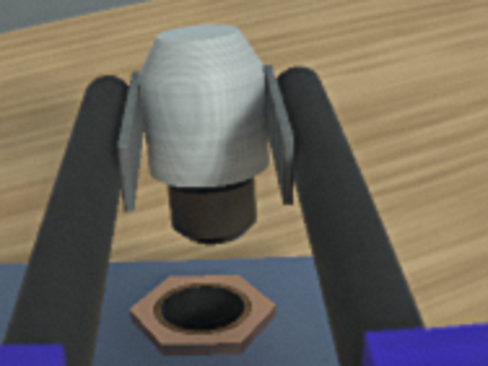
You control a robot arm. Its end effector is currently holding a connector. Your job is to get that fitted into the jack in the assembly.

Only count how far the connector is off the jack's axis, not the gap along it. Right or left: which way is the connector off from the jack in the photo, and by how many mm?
Right, 3.1 mm

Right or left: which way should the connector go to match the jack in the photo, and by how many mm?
Left, 3.1 mm

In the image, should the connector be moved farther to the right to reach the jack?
No

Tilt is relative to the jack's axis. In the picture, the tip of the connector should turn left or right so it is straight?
left

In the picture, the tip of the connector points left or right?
right

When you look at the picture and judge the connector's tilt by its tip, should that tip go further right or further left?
The tip should go further left.

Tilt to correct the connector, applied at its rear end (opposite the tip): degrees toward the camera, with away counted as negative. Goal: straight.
3°
